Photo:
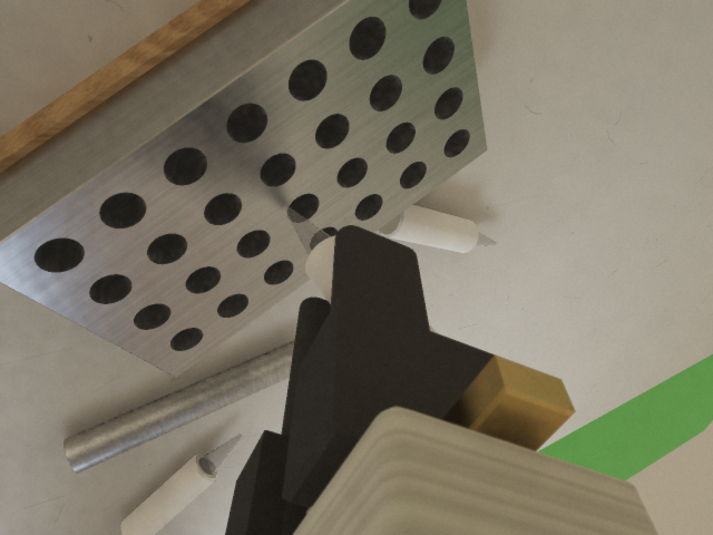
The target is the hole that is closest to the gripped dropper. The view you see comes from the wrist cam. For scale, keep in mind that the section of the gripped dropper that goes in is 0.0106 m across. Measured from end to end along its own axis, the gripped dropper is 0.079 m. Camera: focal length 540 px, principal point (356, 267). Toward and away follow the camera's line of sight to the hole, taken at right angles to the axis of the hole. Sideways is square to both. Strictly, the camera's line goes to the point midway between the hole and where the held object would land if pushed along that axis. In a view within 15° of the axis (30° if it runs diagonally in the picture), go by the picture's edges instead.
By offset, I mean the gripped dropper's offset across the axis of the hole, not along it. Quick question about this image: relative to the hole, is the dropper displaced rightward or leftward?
It's displaced leftward.
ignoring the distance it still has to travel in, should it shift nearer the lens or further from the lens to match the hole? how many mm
further from the lens, 5 mm
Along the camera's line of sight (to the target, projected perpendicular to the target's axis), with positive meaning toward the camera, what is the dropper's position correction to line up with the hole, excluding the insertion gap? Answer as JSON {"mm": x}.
{"mm": -5}
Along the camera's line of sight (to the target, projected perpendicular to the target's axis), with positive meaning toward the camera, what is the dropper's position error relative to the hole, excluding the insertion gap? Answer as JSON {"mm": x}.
{"mm": 5}
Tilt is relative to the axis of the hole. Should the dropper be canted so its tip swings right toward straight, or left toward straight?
Right
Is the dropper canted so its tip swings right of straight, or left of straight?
Left
